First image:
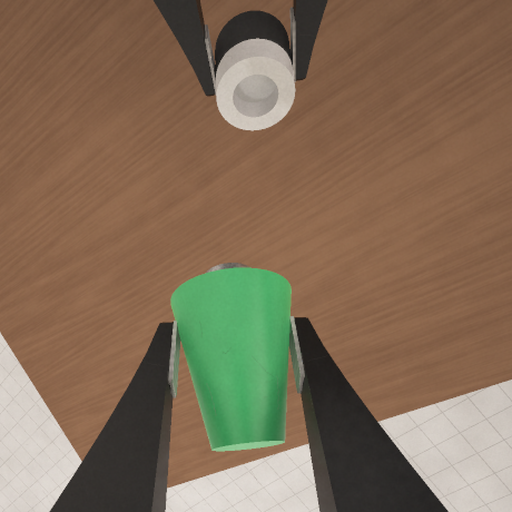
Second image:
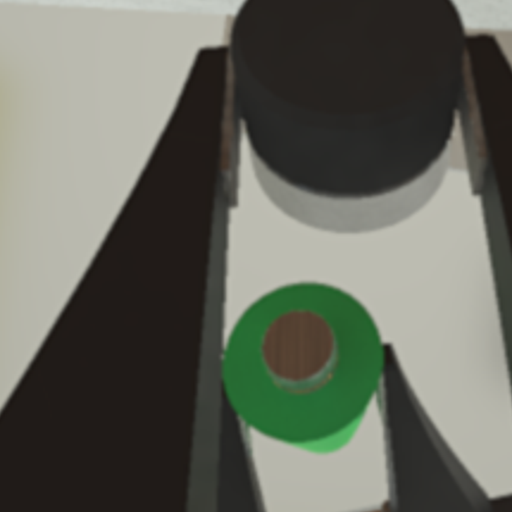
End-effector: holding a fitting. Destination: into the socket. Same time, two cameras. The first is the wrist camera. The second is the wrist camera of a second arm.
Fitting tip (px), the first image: (228, 276)
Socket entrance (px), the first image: (255, 97)
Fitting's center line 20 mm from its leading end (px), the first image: (236, 340)
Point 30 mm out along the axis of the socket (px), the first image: (260, 163)
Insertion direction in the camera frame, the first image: [-0.03, -0.94, 0.35]
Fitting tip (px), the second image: (297, 344)
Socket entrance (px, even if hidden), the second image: (350, 144)
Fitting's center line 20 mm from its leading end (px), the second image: (309, 377)
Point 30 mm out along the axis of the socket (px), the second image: (353, 246)
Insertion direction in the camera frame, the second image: [-0.01, -0.62, -0.78]
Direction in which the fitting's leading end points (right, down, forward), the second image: [-0.08, -0.61, -0.78]
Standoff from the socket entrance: 70 mm
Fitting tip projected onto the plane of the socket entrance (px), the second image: (264, 152)
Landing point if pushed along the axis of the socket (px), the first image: (221, 101)
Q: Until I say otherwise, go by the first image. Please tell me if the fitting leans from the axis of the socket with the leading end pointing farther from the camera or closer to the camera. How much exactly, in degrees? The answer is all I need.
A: 0 deg
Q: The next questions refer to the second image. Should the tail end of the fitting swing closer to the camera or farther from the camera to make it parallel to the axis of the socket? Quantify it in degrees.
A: 0 deg
